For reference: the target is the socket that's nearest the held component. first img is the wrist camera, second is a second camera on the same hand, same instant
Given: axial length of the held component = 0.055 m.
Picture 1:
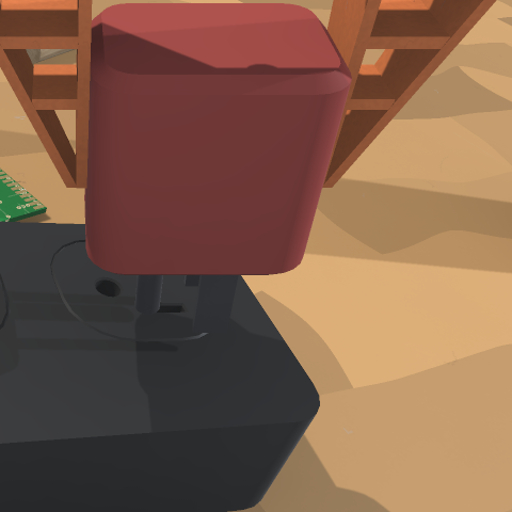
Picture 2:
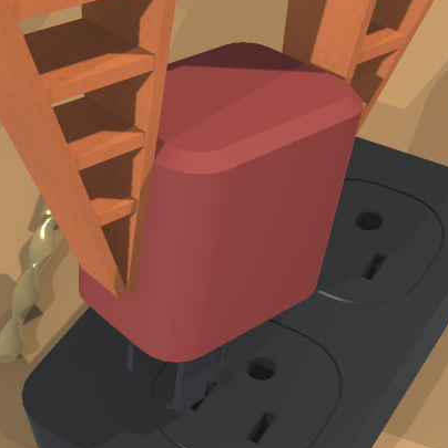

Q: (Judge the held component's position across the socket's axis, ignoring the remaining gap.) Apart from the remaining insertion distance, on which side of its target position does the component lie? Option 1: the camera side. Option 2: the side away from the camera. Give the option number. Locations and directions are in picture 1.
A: 1

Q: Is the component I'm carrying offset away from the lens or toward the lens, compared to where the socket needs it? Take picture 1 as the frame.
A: It's offset toward the lens.

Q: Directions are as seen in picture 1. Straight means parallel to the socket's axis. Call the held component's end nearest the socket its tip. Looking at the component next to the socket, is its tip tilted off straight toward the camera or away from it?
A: Its tip is tilted off away from the camera.

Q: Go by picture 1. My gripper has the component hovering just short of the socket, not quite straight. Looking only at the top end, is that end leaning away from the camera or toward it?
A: Toward the camera.

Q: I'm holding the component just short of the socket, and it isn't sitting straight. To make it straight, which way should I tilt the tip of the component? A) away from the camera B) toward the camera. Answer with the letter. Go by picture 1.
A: B

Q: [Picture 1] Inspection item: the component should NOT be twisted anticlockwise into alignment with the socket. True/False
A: False

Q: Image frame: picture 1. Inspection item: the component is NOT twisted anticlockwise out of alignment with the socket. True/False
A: True

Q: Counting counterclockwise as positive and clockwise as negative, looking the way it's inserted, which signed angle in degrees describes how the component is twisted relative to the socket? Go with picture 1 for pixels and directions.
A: -15.4°

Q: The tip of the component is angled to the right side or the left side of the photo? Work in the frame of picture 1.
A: It is angled to the right side.

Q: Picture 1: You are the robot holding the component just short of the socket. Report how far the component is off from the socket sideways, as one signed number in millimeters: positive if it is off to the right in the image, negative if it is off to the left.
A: +9 mm

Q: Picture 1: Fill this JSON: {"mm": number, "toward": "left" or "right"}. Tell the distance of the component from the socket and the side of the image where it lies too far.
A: {"mm": 9, "toward": "right"}

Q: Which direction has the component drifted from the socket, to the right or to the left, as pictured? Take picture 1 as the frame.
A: It has drifted to the right.
